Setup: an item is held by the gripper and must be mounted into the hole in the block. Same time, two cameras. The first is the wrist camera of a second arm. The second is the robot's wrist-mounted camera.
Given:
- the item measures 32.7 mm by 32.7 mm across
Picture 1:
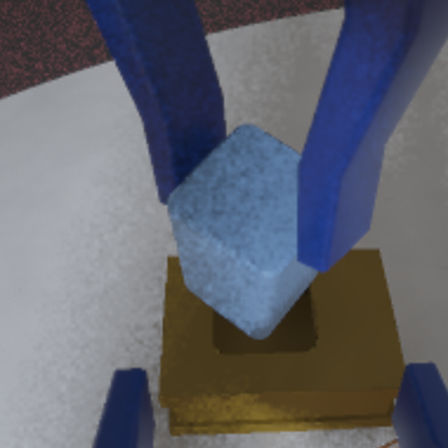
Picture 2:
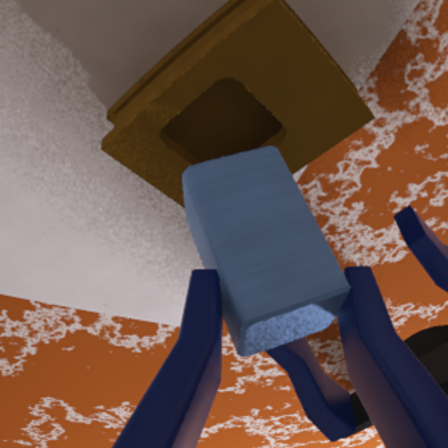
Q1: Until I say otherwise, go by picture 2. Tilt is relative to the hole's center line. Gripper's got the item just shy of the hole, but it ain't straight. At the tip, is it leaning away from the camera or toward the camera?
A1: Toward
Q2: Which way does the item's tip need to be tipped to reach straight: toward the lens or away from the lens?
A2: Away from the lens, by 15.3°.
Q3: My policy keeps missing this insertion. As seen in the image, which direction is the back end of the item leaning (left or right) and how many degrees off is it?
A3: Right, 12.1 degrees
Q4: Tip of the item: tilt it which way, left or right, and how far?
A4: 12.1° to the right
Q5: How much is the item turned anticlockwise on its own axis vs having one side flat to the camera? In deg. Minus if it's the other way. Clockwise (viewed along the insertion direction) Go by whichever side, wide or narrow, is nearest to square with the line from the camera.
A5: -15.7
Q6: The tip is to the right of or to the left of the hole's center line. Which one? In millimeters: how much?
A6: left, 1.3 mm
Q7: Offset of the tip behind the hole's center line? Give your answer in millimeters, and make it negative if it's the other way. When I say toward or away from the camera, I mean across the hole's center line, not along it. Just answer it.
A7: 5.1
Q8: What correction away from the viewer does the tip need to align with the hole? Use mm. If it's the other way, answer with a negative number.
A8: -5.1
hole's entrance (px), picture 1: (263, 309)
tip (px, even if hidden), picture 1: (251, 276)
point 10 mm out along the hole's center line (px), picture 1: (263, 292)
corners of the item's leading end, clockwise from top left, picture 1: (243, 218), (316, 270), (260, 340), (186, 284)
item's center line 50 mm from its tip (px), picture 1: (256, 202)
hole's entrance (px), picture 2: (224, 134)
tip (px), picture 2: (228, 183)
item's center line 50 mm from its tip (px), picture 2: (286, 313)
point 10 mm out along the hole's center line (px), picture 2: (227, 150)
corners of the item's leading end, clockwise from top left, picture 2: (184, 167), (274, 144), (265, 197), (188, 219)
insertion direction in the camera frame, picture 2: [-0.13, -0.75, 0.65]
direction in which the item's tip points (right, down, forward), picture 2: [-0.36, -0.84, 0.41]
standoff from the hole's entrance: 22.4 mm
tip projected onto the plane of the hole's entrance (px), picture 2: (222, 146)
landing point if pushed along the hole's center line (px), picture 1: (253, 318)
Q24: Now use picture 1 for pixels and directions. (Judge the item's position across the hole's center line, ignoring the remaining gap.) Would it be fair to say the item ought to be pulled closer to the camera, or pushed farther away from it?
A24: pushed
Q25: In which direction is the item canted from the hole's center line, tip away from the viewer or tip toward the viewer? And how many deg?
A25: away, 19.3°
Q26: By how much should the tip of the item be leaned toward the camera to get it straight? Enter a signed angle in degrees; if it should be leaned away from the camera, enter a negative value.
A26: 19.3°
